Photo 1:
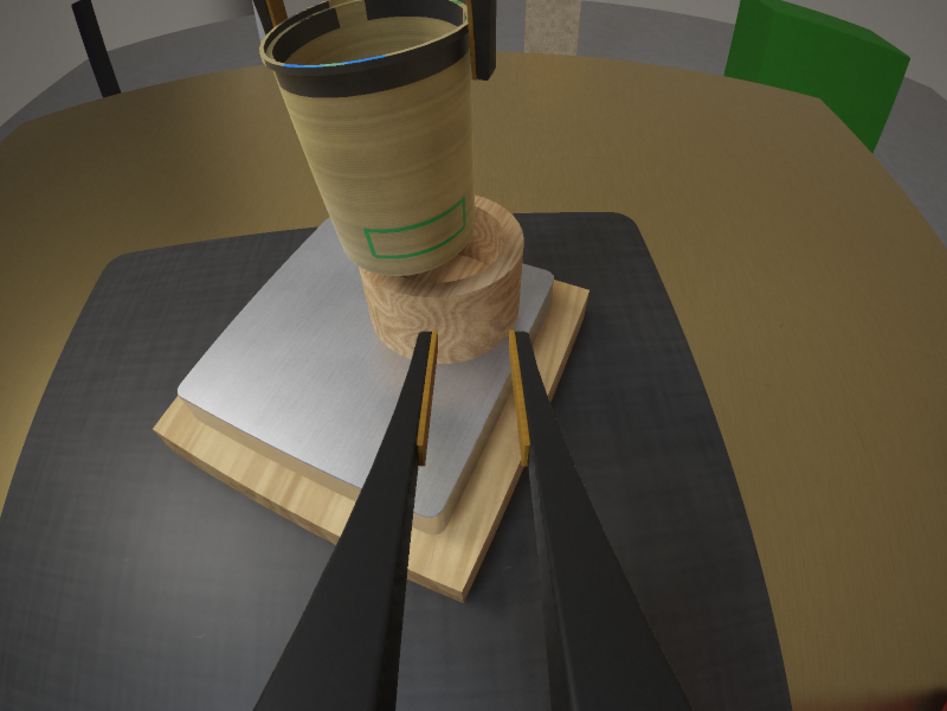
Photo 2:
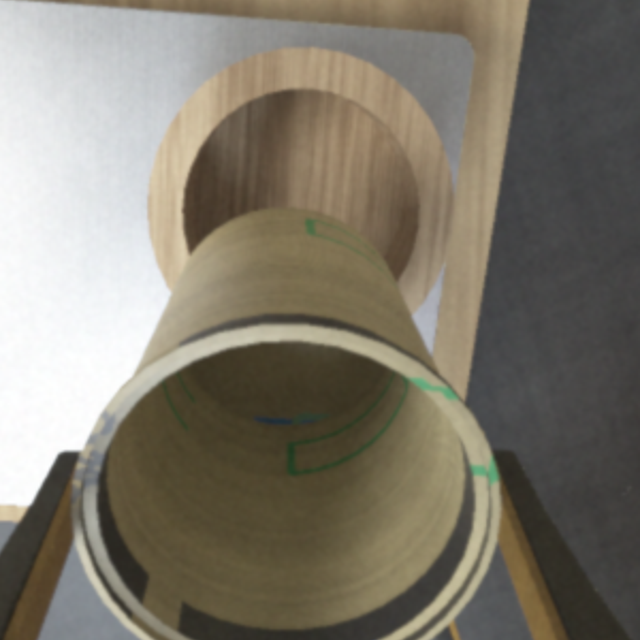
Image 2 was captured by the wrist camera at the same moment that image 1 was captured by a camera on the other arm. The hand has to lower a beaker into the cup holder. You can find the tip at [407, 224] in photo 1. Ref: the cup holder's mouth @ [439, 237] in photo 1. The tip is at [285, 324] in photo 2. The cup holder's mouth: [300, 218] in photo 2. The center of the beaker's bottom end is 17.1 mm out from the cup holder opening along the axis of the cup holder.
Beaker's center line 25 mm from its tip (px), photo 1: [393, 160]
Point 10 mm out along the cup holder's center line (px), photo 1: [437, 215]
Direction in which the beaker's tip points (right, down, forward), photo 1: [0.06, 0.53, 0.85]
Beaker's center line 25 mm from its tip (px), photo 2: [285, 380]
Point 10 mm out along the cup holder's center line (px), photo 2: [302, 225]
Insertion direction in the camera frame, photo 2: [-0.01, -0.41, 0.91]
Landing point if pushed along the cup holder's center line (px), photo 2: [285, 303]
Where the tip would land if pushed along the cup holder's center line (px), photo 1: [412, 265]
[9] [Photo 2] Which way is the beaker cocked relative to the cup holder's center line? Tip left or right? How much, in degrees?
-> 0 degrees
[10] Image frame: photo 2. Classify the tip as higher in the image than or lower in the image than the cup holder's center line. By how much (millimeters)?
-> 16.5 mm lower
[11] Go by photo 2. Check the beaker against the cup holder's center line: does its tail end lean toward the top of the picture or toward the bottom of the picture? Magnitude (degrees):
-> 7 degrees down
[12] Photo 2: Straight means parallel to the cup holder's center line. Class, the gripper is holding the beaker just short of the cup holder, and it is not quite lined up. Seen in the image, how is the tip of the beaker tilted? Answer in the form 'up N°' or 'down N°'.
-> up 7°
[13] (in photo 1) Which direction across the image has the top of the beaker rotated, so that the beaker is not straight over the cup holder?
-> Left
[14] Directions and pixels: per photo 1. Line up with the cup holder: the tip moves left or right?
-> Right
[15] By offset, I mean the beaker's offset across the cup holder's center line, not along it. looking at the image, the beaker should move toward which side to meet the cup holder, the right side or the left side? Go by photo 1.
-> the right side
